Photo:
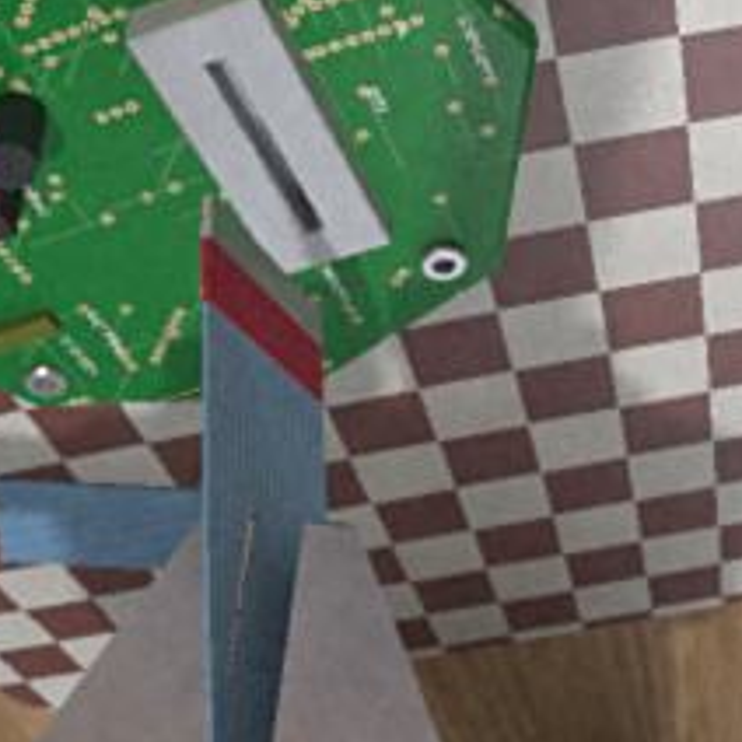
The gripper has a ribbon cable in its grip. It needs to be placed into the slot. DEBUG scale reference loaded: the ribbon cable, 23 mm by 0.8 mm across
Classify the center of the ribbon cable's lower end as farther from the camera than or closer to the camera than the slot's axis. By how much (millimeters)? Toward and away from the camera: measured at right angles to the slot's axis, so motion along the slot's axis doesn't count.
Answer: 0.4 mm farther
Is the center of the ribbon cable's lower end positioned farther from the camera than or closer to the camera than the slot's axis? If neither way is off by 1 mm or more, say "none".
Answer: none
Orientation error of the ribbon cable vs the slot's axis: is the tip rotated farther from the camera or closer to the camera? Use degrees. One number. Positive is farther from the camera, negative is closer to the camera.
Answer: -12.5
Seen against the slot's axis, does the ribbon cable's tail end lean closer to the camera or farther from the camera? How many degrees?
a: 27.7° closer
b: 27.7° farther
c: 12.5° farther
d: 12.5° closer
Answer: c
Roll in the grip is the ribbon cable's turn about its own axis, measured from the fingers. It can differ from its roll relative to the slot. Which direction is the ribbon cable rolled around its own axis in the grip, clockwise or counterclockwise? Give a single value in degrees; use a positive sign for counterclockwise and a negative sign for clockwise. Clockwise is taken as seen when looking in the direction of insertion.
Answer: 20.4
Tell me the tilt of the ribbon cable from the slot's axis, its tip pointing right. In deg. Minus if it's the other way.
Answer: -0.2
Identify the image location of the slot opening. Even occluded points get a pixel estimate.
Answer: (267, 151)
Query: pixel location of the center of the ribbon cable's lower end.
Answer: (266, 257)
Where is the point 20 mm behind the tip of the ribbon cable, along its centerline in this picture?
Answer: (269, 466)
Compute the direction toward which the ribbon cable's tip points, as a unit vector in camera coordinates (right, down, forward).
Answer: [-0.08, -0.94, 0.33]
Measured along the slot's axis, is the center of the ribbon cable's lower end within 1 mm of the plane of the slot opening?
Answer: No
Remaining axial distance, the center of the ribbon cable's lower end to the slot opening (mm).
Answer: 13.3 mm
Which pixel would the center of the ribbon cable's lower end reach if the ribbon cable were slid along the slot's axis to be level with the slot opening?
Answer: (265, 154)
